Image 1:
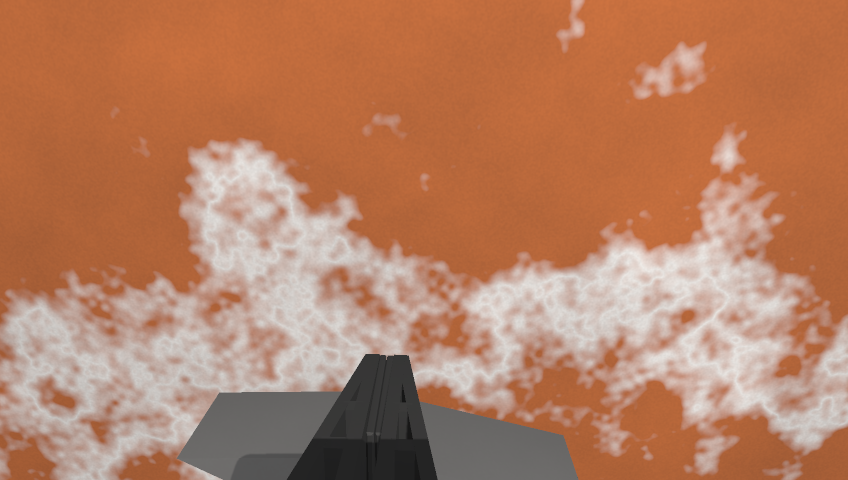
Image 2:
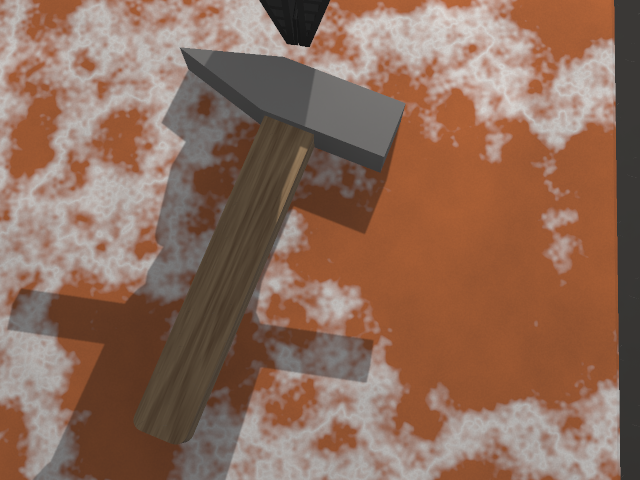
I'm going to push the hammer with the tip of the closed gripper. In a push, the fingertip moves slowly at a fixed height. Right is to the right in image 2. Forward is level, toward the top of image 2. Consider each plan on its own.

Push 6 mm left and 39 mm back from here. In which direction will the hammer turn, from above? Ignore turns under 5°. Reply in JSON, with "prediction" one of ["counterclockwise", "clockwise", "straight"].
{"prediction": "counterclockwise"}

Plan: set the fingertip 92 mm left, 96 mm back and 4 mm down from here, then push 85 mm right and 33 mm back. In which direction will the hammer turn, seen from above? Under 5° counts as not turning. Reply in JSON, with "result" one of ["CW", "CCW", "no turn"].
{"result": "CCW"}

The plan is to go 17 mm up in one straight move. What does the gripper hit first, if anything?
Nothing

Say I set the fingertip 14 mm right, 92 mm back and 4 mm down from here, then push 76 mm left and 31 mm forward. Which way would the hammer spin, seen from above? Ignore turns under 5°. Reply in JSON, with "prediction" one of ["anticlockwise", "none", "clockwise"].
{"prediction": "clockwise"}

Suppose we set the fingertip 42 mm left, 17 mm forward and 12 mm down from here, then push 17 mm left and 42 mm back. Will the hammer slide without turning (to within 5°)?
No

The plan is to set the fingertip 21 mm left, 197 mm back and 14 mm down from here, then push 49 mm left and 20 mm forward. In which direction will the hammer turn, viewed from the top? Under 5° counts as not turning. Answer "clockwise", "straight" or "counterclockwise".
clockwise

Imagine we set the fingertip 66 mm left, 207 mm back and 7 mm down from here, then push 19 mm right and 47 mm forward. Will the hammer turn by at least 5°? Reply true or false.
false

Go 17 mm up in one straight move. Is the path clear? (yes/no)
yes
